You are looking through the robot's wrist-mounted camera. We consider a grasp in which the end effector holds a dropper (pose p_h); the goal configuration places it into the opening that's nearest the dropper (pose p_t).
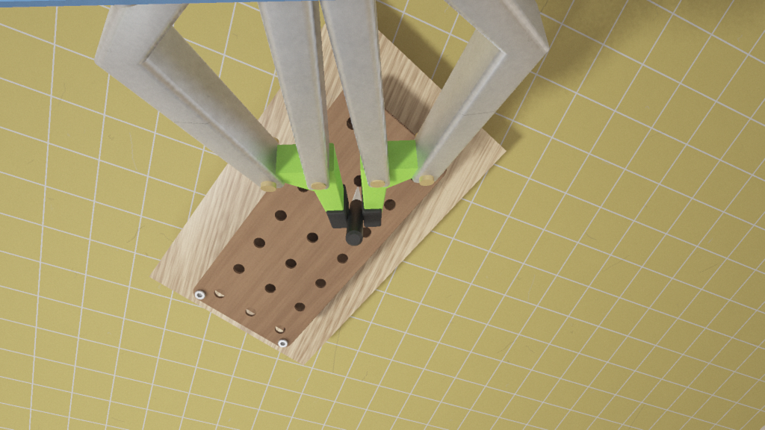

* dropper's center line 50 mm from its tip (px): [355, 222]
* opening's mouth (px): [359, 181]
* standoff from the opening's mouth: 13.1 mm
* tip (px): [357, 187]
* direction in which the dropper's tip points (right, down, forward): [-0.05, -0.35, 0.93]

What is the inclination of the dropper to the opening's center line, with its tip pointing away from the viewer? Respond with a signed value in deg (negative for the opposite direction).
0

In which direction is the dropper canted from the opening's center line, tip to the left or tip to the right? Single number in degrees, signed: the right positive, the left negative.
0
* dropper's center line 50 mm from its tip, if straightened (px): [355, 222]
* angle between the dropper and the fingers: 41 degrees
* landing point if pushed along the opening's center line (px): [358, 181]
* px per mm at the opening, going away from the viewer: 1.7
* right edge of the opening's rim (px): [365, 181]
